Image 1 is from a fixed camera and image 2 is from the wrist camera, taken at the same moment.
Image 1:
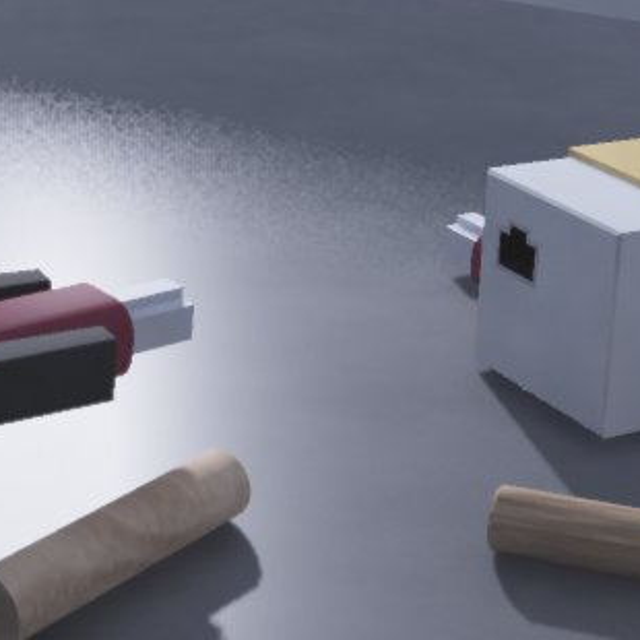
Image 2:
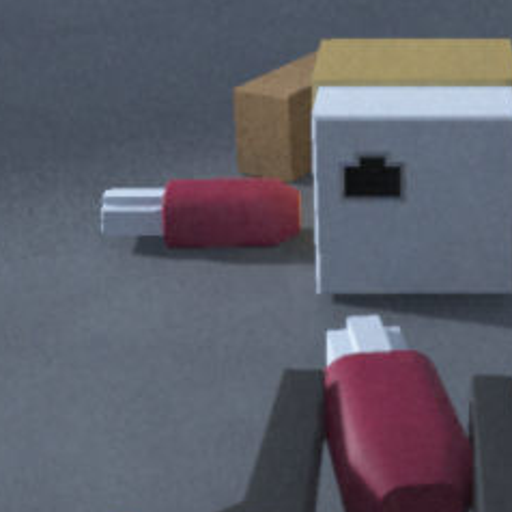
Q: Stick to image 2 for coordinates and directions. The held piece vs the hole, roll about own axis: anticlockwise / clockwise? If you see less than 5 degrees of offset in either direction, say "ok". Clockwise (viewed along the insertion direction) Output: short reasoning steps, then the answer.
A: Across its tip, its midline runs from (326, 348) to (397, 344)
Matched to the hole, that would run from (326, 349) to (397, 343)
So it's rolled about 2° clockwise
So: ok
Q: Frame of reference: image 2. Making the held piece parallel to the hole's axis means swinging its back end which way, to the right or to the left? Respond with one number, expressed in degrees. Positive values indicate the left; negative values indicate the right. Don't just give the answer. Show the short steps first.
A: Tip at (362, 346)
30 mm back along its center line: (395, 442)
If it were straight, that would be at (353, 446)
The difference has a component of 41.4 px to the right
At about 7.07 px/mm, that's 41.4 / 7.07 = 5.9 mm
Its back end leans asin(5.9 / 30) = 11° that way, so its tip points to the left
So: 11
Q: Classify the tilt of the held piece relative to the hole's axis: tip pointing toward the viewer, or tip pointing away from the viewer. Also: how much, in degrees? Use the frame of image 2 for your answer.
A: away, 1 degree
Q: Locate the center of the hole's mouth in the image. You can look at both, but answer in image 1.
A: (516, 256)
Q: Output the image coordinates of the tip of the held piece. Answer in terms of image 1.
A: (174, 310)
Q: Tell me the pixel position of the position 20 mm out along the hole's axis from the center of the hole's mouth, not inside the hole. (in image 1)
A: (432, 269)
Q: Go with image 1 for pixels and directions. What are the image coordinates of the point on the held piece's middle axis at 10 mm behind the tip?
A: (127, 322)
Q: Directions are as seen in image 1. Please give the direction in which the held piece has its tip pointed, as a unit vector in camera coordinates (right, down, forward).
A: [0.71, -0.14, 0.69]
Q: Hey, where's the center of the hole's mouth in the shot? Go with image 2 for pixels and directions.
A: (372, 182)
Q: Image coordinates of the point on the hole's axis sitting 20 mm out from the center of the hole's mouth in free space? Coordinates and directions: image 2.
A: (369, 217)
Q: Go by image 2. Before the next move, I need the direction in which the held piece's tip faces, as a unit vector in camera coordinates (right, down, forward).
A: [-0.18, -0.36, 0.92]
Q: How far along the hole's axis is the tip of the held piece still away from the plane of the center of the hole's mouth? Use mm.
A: 75.6 mm
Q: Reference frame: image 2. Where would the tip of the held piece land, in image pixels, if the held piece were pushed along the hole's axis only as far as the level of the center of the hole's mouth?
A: (376, 180)
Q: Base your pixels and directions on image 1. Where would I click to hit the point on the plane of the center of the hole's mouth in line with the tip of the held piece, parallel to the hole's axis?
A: (519, 255)
